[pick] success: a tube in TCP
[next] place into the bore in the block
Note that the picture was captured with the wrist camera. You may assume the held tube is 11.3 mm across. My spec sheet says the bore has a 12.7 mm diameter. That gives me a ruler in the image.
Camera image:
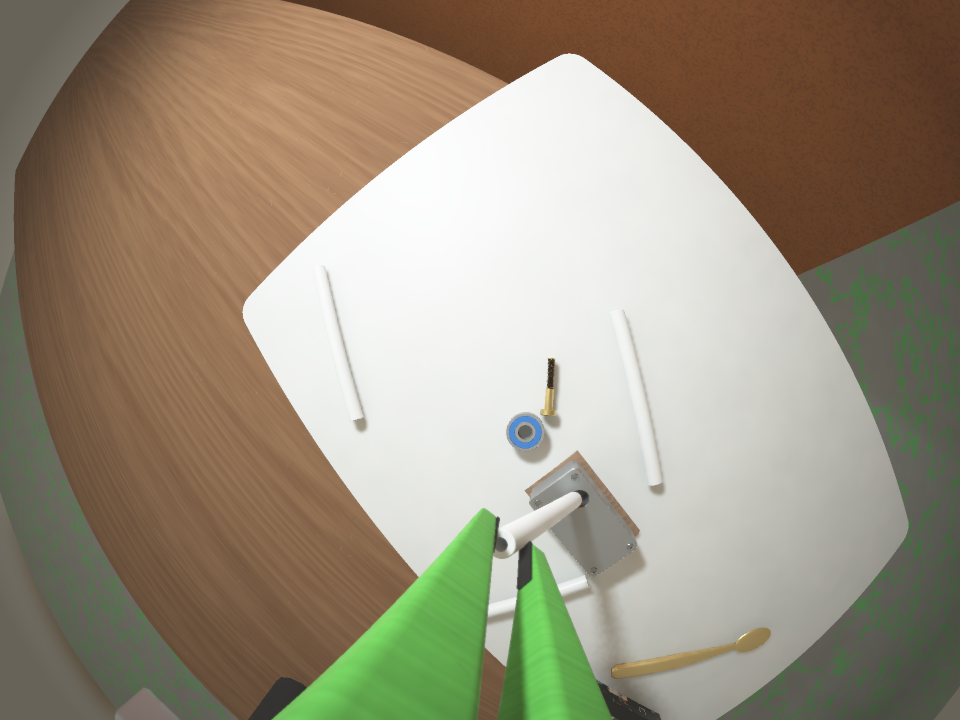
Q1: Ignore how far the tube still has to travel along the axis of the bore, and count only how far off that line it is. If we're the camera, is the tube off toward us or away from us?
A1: toward us
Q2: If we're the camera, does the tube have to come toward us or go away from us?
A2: away from us
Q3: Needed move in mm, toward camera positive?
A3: -1.7 mm
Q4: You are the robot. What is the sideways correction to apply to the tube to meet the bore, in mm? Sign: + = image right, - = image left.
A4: +4.2 mm
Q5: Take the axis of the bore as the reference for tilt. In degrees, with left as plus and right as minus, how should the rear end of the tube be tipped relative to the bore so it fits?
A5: -12°
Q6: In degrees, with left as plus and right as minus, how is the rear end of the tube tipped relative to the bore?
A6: +12°
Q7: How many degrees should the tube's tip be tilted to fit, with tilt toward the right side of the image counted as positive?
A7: -12°
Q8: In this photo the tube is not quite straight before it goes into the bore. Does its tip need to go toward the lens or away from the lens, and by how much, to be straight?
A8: Toward the lens, 14°
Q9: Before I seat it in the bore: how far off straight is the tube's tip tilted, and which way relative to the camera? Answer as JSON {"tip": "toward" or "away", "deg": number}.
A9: {"tip": "away", "deg": 14}
